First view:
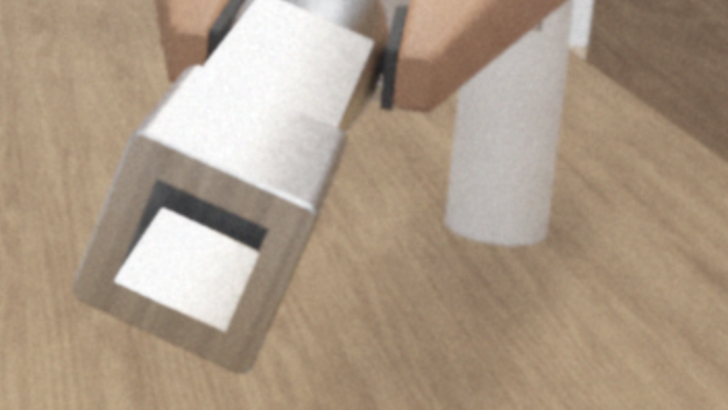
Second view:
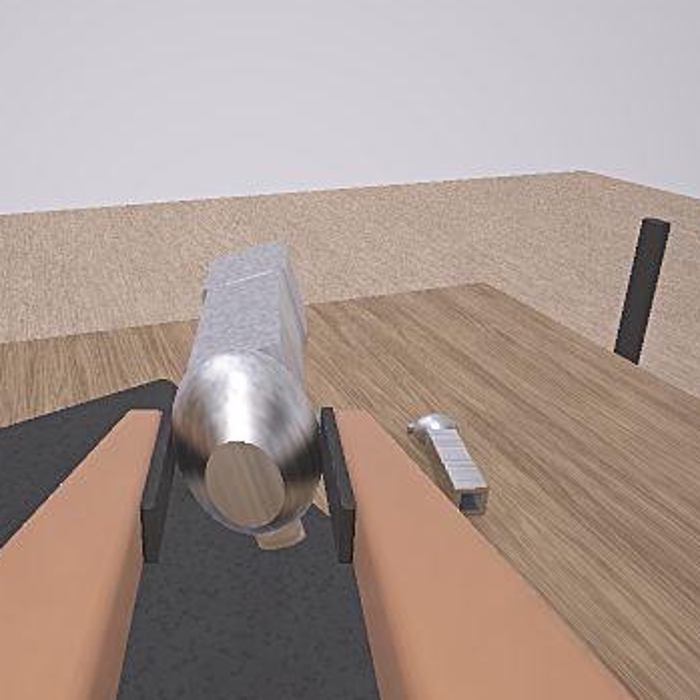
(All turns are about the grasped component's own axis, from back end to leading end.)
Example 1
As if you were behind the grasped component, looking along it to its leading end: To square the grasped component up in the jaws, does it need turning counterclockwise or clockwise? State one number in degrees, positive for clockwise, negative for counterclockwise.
18
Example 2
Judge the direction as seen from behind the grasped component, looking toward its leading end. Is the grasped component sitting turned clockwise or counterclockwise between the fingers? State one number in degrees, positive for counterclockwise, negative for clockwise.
18
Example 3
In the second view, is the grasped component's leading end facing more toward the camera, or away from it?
Away
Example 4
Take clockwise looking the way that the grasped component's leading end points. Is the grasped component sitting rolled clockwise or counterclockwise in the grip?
Counterclockwise
